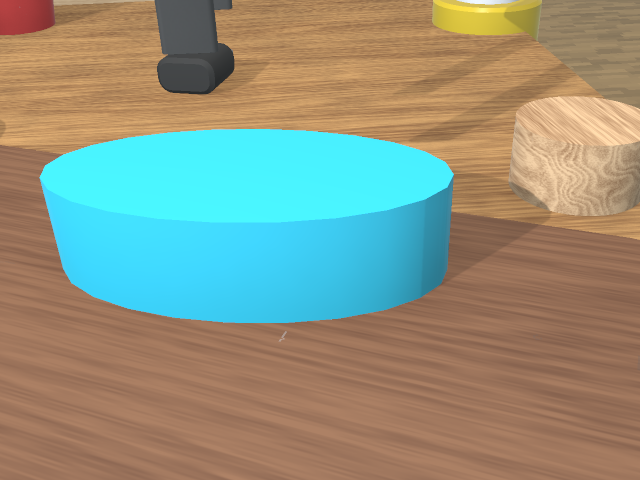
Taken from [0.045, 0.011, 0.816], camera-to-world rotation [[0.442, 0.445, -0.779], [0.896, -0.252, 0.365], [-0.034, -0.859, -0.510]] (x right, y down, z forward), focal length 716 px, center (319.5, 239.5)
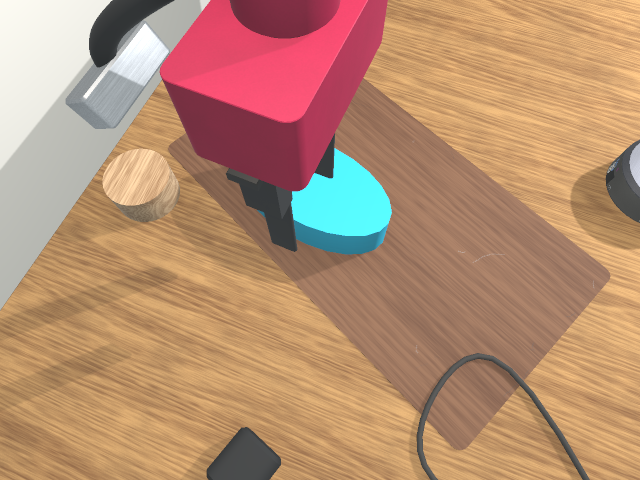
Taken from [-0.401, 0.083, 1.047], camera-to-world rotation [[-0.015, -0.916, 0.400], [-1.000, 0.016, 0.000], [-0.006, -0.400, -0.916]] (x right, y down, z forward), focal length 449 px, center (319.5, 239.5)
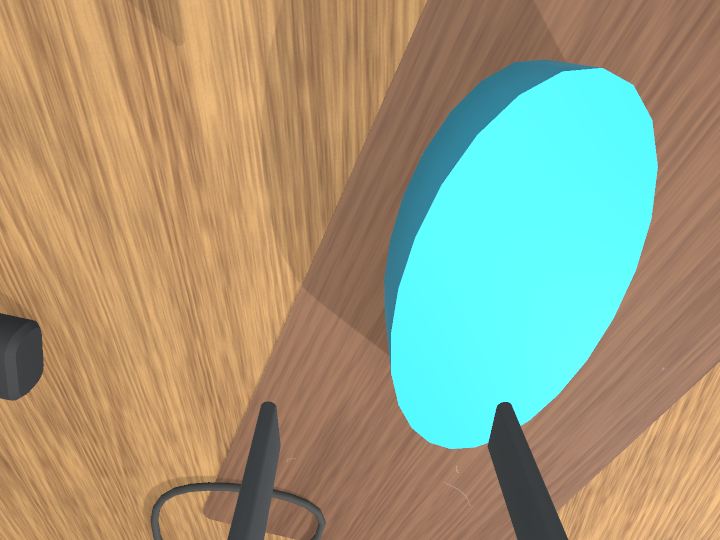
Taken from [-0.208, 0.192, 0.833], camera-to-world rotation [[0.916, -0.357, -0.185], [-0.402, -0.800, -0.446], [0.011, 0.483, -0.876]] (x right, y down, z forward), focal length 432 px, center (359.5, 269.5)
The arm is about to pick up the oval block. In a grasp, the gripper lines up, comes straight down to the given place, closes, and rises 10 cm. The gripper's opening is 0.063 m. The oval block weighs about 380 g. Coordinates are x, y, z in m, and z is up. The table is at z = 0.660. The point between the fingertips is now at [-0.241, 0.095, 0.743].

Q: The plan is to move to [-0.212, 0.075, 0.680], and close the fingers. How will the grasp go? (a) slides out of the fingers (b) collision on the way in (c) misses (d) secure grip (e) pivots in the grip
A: b

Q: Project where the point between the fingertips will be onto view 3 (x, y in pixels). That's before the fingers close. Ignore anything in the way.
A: [457, 319]

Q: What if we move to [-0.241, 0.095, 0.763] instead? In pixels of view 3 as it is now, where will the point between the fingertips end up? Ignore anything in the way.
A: [390, 489]

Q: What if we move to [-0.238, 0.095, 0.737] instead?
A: [395, 408]
